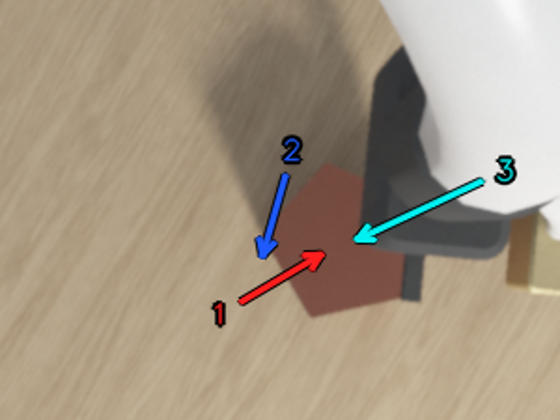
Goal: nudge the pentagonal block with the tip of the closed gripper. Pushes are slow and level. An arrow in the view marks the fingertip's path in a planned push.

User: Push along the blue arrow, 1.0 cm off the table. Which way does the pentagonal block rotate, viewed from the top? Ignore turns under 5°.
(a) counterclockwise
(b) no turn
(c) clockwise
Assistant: a

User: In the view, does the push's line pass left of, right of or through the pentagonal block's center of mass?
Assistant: Left of it

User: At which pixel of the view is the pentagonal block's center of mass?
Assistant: (340, 242)
